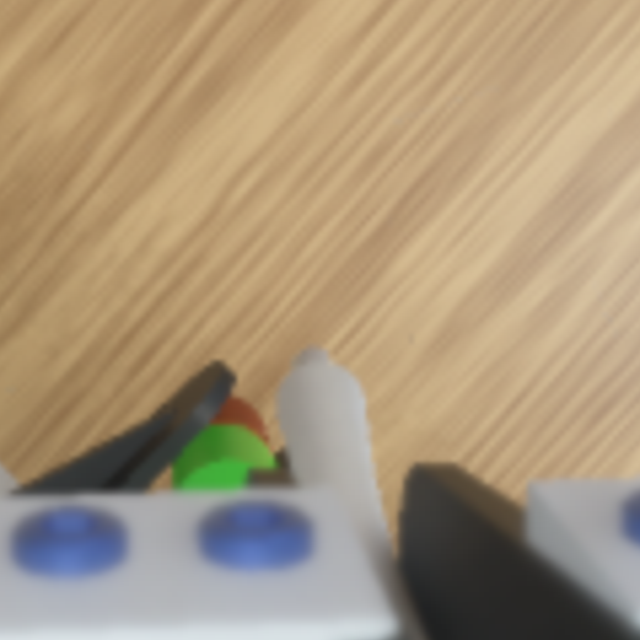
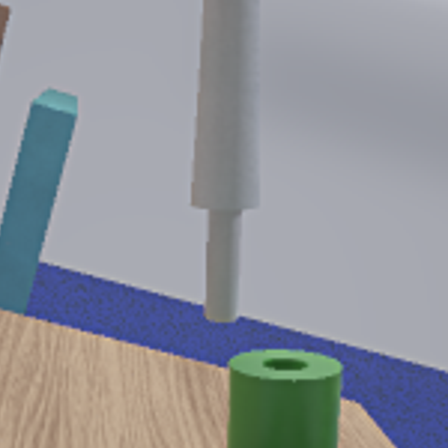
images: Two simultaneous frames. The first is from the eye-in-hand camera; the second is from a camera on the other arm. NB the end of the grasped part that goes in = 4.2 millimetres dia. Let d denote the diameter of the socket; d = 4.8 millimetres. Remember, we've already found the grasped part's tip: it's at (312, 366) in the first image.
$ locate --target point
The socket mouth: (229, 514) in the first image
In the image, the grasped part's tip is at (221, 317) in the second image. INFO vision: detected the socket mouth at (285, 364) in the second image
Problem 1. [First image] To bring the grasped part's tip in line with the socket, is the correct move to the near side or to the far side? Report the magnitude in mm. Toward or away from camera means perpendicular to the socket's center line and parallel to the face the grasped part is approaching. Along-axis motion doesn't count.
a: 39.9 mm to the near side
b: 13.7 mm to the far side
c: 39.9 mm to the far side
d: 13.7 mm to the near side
b
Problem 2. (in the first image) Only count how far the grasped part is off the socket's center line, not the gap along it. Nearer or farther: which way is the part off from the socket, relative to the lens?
Nearer
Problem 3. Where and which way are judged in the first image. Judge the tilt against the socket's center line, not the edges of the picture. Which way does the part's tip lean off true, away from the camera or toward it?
Toward
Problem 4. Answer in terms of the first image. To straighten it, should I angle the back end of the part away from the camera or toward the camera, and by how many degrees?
Toward the camera, 2 degrees
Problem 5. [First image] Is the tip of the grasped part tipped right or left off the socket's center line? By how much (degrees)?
3° right
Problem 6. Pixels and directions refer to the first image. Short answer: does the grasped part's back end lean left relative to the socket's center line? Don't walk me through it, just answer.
yes
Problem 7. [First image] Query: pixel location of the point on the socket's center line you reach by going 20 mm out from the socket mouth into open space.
(238, 579)
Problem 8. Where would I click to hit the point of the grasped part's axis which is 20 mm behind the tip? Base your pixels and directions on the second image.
(226, 156)
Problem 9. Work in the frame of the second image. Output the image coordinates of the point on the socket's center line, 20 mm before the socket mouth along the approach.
(292, 174)
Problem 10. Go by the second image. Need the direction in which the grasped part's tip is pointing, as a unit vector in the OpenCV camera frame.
[0.00, 0.95, 0.30]
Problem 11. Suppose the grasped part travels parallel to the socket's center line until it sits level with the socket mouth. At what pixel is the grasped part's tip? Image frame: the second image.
(221, 326)
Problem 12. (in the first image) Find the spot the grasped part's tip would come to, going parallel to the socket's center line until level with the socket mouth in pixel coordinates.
(311, 363)
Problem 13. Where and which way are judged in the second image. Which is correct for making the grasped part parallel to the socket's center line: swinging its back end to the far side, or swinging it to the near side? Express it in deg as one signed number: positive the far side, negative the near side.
4
